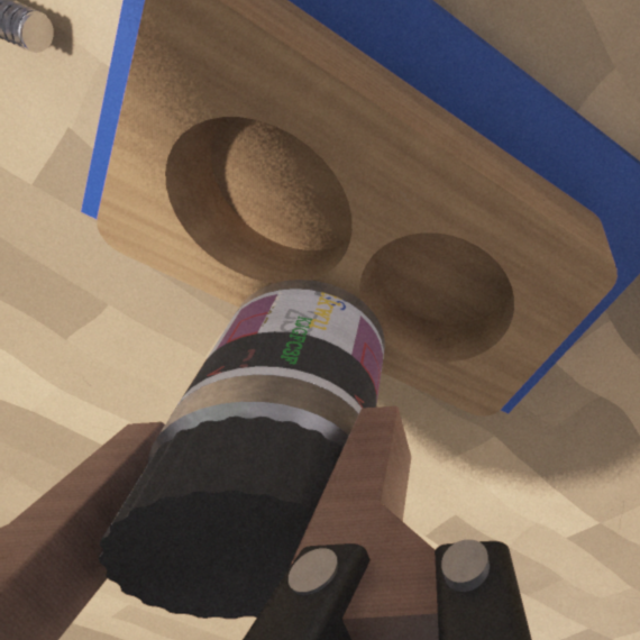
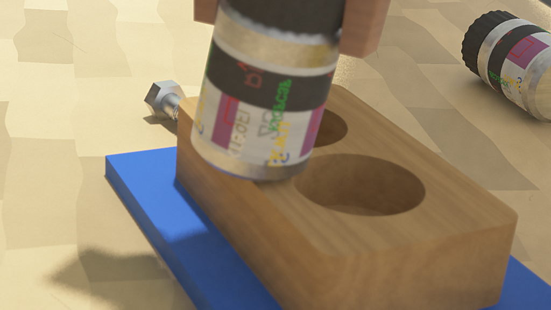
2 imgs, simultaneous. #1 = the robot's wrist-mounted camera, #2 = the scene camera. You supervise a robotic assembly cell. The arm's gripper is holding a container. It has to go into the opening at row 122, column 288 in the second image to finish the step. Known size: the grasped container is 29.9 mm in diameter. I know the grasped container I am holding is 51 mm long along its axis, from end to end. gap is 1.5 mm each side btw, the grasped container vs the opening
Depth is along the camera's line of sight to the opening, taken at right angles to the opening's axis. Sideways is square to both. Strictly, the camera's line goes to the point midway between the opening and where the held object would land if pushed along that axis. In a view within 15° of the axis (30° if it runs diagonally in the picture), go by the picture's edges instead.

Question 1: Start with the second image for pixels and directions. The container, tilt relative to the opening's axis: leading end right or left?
left

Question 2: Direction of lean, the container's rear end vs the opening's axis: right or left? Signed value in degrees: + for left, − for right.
-8

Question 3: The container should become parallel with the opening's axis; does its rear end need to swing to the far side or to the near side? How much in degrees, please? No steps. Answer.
far side, 3 deg

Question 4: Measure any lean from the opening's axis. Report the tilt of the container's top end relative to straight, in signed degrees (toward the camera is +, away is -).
+3°

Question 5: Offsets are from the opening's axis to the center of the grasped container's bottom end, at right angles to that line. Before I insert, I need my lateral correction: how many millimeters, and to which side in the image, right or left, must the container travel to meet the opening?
9.8 mm, right

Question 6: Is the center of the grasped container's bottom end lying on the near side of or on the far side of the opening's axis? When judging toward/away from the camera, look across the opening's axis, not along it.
near side

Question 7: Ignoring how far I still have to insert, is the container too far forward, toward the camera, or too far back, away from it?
It's too far forward.
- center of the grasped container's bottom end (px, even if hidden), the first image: [313, 335]
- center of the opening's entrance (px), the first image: [262, 209]
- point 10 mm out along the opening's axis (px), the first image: [235, 231]
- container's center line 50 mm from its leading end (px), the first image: [235, 554]
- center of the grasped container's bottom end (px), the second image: [248, 154]
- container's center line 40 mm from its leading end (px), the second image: [286, 4]
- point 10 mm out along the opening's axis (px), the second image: [292, 89]
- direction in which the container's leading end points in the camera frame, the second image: [-0.23, 0.85, 0.47]
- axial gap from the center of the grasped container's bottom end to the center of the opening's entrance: 2.2 mm
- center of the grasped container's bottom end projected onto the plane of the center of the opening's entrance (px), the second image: [247, 161]
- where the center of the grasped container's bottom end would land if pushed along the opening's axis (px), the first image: [316, 329]
